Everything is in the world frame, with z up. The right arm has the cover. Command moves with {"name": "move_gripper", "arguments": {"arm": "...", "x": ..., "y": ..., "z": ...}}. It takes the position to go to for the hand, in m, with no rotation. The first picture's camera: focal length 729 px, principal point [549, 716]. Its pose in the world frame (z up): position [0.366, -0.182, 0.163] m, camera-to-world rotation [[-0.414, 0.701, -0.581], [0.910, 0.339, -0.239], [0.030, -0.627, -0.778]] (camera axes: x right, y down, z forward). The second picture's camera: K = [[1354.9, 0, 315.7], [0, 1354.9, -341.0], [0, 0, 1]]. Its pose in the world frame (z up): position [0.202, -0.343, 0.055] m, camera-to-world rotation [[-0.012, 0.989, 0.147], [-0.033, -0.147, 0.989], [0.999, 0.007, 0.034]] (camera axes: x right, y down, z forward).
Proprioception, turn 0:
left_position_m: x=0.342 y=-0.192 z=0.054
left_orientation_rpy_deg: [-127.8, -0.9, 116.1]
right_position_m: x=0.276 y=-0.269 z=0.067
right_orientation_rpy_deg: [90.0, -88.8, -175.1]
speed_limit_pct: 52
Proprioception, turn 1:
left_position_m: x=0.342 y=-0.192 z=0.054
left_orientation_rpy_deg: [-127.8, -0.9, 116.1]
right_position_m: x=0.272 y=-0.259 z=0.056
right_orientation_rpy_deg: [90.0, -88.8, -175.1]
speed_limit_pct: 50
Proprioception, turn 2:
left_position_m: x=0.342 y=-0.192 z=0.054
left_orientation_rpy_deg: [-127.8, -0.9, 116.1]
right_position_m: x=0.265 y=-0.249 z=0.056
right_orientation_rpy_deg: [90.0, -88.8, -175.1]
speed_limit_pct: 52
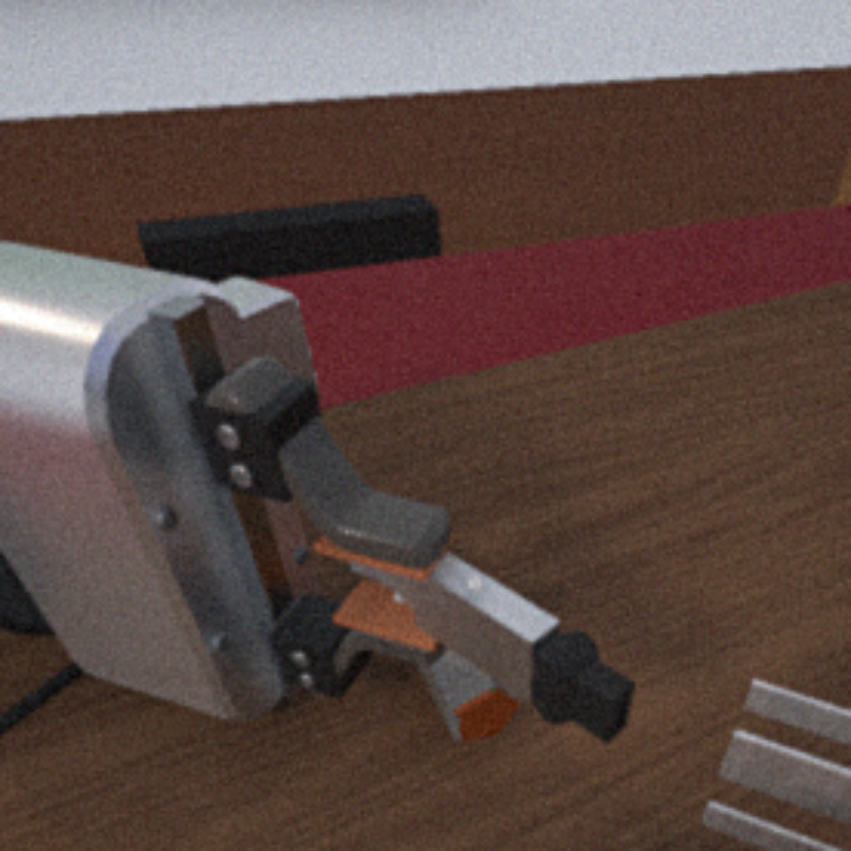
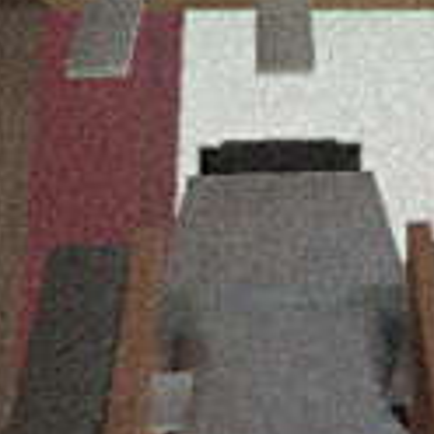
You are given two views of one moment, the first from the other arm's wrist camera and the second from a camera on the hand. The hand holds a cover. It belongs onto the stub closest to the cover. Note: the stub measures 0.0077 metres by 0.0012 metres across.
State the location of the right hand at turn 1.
x=0.272 y=-0.259 z=0.056
